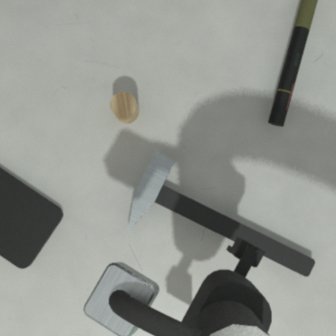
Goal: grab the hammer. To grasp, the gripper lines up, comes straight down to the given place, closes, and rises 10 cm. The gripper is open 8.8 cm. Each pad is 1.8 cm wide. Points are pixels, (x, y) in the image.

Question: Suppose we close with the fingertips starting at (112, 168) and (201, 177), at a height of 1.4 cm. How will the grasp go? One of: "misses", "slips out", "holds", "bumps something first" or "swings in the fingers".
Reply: holds
